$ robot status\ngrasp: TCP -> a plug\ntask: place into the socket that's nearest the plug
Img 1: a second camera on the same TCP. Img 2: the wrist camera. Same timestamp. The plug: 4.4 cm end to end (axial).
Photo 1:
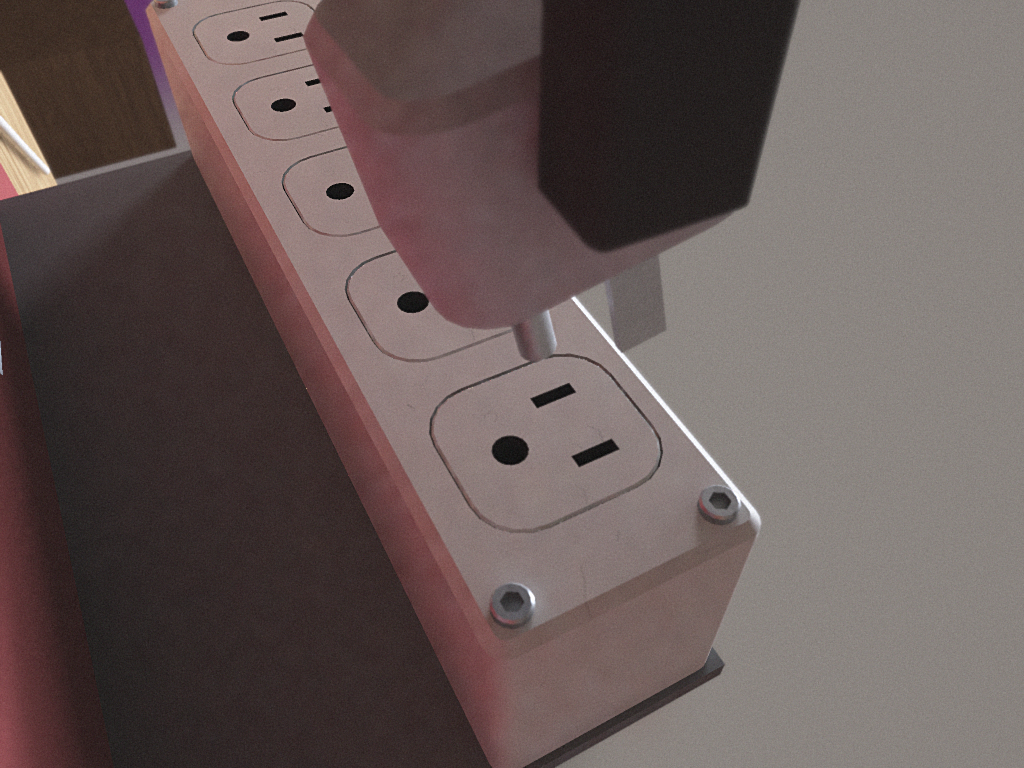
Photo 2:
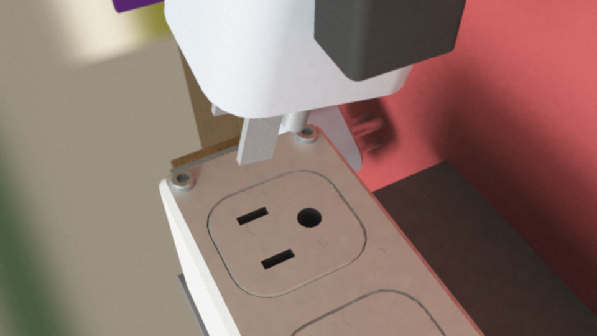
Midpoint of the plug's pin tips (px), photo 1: (579, 328)
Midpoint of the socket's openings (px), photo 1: (544, 435)
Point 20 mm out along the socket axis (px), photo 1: (548, 343)
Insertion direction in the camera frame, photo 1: [0.00, 0.66, 0.75]
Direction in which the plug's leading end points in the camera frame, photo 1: [0.21, 0.65, 0.73]
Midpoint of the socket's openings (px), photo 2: (285, 227)
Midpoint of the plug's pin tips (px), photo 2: (265, 130)
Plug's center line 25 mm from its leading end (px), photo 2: (292, 19)
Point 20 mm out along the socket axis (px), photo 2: (284, 167)
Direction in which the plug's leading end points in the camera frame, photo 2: [-0.21, 0.65, 0.73]
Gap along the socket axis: 26.3 mm
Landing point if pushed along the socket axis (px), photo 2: (270, 214)
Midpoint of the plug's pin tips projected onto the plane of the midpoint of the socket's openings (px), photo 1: (568, 455)
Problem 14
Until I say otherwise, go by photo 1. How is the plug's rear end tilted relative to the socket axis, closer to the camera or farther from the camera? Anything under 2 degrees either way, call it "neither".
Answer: neither
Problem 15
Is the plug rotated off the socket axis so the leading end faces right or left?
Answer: Right
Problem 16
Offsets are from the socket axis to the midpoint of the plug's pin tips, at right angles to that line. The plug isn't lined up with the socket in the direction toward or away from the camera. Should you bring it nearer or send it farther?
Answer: Farther
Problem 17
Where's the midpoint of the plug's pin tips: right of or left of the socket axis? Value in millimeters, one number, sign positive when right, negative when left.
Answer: 3.8
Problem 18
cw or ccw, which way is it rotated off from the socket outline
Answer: cw
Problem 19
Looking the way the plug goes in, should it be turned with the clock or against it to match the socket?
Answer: Against it
